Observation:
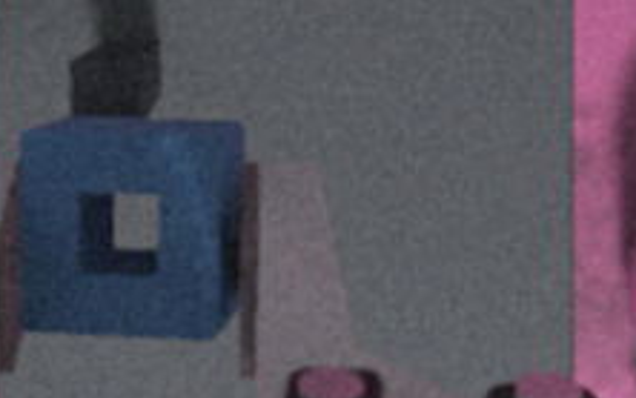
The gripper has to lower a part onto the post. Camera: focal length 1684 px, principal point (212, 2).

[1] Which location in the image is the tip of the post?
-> (104, 96)
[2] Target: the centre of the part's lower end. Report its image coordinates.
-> (151, 212)
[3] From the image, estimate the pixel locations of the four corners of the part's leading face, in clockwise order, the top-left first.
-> (61, 115), (245, 120), (243, 310), (59, 301)
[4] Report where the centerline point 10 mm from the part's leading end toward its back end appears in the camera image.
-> (128, 227)
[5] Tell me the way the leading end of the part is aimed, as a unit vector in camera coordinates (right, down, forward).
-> [0.17, -0.02, 0.98]
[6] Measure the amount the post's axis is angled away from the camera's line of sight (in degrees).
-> 7
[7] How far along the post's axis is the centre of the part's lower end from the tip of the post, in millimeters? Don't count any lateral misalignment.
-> Unclear when looking along the axis: probably 0 to 8 mm. A look from the side would help.
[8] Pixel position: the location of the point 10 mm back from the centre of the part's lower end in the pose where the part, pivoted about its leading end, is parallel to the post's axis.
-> (144, 229)
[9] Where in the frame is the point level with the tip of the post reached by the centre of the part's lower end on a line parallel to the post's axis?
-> (153, 207)
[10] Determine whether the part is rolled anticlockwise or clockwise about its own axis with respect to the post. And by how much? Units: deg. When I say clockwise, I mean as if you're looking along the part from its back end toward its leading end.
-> 1 degree clockwise
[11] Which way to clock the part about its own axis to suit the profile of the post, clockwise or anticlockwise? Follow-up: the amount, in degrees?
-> 1 degree anticlockwise
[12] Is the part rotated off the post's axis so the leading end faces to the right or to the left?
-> right
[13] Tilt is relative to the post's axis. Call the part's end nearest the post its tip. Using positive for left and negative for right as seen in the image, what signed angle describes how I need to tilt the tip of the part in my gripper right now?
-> 8°
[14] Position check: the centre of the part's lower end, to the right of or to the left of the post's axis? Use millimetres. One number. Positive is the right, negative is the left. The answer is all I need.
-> 5
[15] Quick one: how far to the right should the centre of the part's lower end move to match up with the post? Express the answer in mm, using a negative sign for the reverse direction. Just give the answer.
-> -5
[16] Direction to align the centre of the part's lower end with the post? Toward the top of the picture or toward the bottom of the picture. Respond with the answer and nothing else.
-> up
